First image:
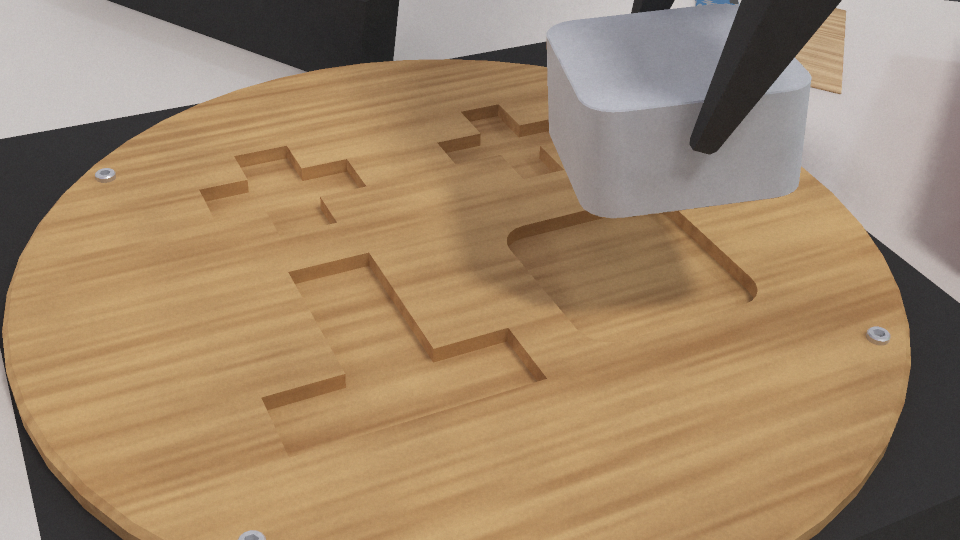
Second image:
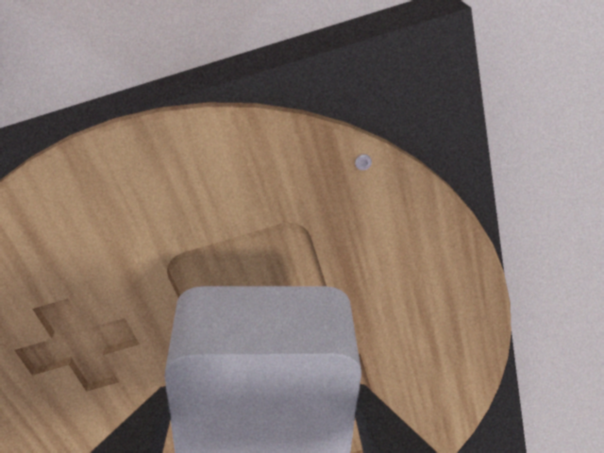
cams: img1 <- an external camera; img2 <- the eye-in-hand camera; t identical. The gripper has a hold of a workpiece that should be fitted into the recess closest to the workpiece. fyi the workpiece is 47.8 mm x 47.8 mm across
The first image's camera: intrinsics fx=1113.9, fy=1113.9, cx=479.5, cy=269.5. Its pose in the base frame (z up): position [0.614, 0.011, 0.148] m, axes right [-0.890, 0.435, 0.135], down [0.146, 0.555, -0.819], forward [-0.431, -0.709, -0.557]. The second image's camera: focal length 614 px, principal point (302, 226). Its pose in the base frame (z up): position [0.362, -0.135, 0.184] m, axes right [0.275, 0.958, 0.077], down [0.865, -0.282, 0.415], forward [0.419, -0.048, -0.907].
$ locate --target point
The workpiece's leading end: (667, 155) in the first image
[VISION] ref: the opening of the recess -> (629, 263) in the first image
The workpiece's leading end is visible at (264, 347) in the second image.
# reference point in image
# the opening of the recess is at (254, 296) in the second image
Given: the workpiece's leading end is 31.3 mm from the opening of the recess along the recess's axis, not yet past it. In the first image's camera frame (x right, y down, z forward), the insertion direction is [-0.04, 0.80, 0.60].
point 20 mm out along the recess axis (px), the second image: (257, 334)
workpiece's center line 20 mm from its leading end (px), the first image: (670, 73)
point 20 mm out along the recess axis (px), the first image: (639, 194)
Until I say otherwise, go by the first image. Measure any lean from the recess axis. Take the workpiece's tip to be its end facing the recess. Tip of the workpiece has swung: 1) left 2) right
2
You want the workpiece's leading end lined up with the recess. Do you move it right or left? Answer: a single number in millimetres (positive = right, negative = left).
-4.9
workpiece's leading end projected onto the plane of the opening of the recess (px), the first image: (649, 265)
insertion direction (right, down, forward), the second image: [-0.11, -0.50, 0.86]
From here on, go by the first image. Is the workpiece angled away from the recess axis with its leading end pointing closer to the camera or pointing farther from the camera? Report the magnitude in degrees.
closer, 1.2 degrees
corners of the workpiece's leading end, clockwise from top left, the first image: (543, 120), (734, 97), (810, 194), (587, 223)
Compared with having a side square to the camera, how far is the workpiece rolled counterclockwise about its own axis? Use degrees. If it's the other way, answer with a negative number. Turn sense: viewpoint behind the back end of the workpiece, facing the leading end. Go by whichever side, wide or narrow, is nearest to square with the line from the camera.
17.4
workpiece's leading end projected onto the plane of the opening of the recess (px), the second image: (259, 284)
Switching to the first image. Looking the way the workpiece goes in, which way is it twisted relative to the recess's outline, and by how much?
Clockwise, 17.4°
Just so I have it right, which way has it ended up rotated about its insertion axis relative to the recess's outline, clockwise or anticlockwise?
Clockwise
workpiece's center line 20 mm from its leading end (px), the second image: (263, 403)
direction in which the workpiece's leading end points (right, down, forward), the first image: [0.06, 0.82, 0.57]
